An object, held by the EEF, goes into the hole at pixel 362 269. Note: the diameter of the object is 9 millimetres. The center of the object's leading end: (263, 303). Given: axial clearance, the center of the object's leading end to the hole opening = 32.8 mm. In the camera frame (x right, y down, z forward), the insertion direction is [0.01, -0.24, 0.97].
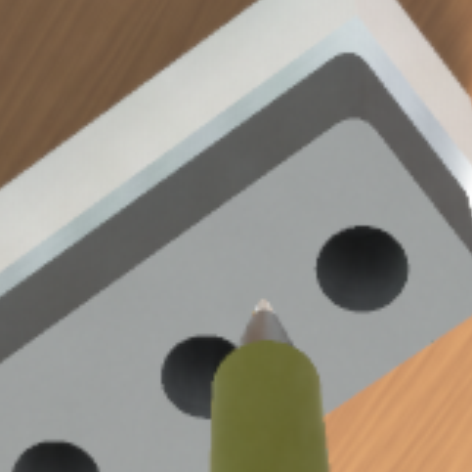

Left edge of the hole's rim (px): (315, 270)
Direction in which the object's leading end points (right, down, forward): [-0.03, -0.25, 0.97]
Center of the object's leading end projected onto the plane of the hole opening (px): (270, 182)
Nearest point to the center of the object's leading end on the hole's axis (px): (373, 405)

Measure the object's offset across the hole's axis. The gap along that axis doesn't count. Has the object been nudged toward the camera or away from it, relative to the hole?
Toward it

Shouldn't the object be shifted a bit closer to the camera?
No
